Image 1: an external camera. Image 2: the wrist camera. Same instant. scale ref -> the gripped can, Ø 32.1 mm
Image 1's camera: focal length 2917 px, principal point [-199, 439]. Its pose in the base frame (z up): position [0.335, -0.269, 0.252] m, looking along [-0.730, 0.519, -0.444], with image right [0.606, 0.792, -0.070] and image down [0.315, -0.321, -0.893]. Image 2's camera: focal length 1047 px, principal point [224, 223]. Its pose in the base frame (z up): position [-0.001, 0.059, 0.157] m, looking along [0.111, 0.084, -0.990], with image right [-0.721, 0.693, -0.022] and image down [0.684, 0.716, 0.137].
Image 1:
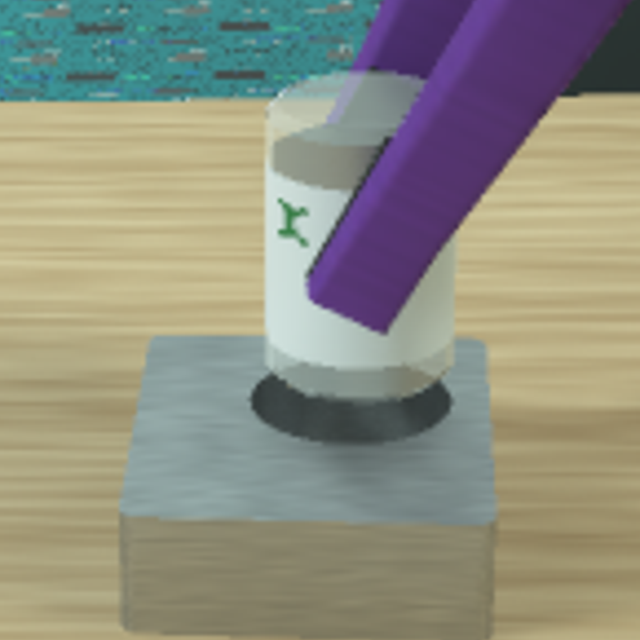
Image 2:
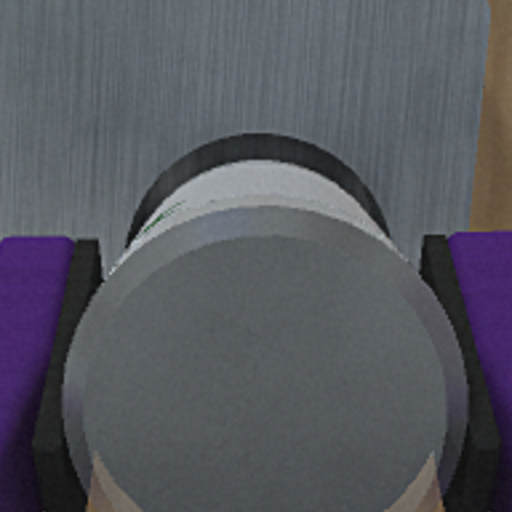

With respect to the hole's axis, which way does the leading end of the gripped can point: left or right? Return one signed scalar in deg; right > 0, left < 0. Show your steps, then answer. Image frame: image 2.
Leading end at [259, 287]
30 mm back along its center line: [261, 349]
If it were straight, that would be at [262, 349]
The difference has a component of 1.1 px left
At about 10.43 px/mm, that's 1.1 / 10.43 = 0.1 mm
Its tail end leans asin(0.1 / 30) = 0° that way
Final answer: 0
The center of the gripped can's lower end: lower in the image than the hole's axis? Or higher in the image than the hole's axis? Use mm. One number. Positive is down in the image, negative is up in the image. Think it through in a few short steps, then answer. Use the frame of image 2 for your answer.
Leading end at [259, 287], hole at [258, 268]
Gap along the axis ≈ 6.2 mm
Pushed straight in, it lands at [258, 278]
Its miss has a component of 10.3 px down in the image
Scale that way ≈ 7.57 px/mm
Offset = 10.3 / 7.57 = 1.4 mm
Final answer: 1.4
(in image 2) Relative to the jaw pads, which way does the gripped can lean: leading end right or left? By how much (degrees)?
0°
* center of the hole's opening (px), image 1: [350, 399]
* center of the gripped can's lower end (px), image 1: [358, 367]
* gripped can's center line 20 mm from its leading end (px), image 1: [360, 263]
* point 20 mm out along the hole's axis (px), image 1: [351, 296]
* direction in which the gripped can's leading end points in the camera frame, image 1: [0.07, 0.89, 0.45]
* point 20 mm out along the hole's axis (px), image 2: [260, 300]
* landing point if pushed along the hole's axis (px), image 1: [358, 399]
